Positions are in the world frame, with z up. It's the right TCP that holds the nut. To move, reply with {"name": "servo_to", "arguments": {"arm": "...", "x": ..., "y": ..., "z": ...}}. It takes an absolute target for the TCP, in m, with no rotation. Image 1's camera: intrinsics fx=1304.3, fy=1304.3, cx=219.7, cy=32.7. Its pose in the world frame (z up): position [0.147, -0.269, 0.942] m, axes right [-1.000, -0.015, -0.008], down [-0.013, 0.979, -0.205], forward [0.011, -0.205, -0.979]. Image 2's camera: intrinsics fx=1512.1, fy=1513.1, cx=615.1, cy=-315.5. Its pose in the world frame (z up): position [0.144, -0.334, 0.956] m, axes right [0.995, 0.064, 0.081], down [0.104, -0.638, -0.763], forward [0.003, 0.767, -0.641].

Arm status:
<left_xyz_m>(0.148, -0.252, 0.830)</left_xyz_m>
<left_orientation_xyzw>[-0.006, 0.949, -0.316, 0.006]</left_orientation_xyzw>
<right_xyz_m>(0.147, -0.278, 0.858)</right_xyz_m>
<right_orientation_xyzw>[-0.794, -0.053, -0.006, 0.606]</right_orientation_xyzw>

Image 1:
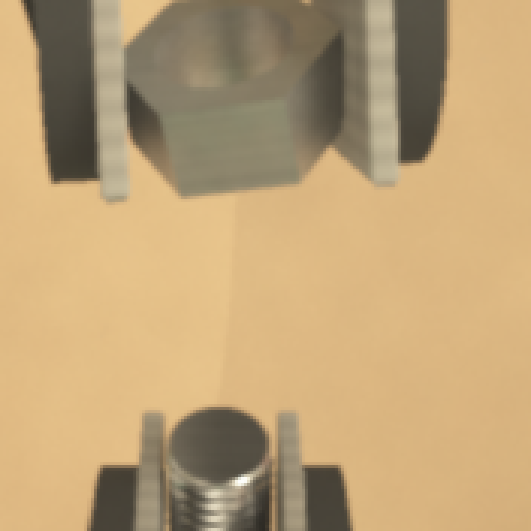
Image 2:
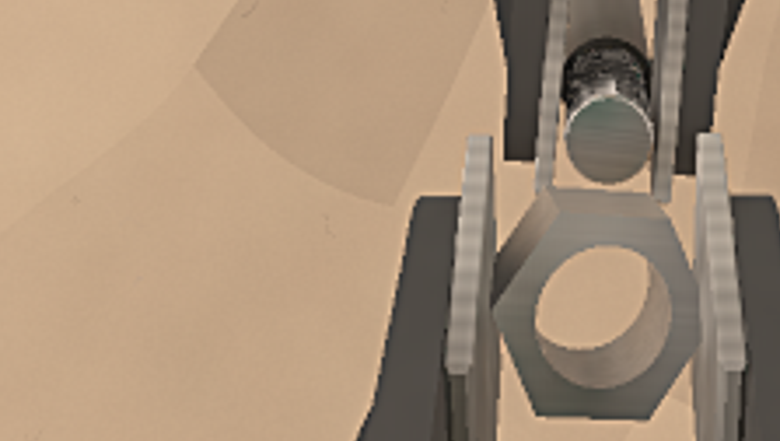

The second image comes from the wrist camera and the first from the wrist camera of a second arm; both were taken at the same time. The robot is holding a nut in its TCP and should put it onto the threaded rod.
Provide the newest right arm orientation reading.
[-0.794, -0.053, -0.006, 0.606]
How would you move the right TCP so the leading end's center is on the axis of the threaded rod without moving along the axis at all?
{"name": "servo_to", "arguments": {"arm": "right", "x": 0.149, "y": -0.276, "z": 0.860}}
